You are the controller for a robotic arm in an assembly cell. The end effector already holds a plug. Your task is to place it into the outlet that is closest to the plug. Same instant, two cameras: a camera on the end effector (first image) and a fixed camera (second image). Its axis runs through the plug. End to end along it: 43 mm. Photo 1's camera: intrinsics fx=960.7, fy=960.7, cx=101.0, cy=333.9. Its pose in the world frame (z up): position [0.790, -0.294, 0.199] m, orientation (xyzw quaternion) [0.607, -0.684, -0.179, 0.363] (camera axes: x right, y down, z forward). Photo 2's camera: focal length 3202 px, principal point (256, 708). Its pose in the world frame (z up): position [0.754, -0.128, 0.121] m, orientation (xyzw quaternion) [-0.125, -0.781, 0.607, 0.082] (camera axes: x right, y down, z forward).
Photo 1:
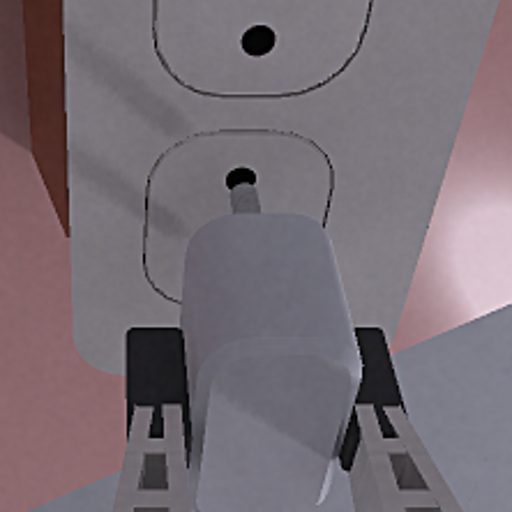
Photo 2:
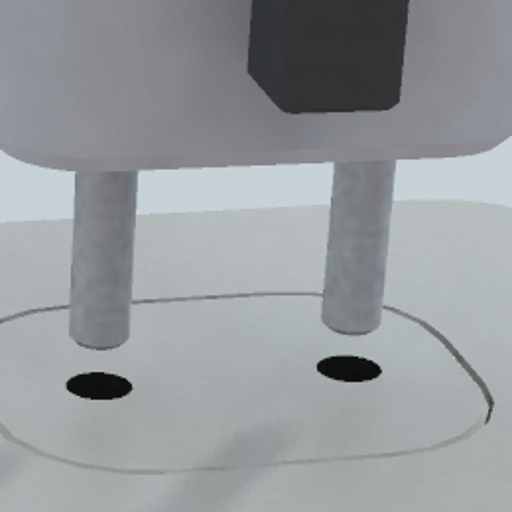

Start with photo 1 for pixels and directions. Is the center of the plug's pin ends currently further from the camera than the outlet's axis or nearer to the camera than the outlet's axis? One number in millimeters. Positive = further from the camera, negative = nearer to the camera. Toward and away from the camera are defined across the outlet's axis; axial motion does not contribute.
-0.2

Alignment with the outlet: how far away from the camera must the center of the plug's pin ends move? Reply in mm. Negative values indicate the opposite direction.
0.2

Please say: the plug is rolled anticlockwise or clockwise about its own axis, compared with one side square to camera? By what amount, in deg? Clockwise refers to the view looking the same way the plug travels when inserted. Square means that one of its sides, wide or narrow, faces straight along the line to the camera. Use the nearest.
12 deg clockwise
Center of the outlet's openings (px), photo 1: (234, 226)
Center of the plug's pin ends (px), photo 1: (237, 239)
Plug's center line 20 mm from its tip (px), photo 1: (250, 326)
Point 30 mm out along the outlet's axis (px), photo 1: (256, 358)
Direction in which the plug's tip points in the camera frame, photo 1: [0.00, -0.72, 0.69]
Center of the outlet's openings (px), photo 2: (225, 377)
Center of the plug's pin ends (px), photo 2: (226, 333)
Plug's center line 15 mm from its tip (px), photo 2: (239, 135)
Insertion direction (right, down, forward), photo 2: [-0.06, 0.87, 0.50]
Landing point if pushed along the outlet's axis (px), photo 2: (223, 377)
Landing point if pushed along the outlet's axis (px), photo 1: (235, 225)
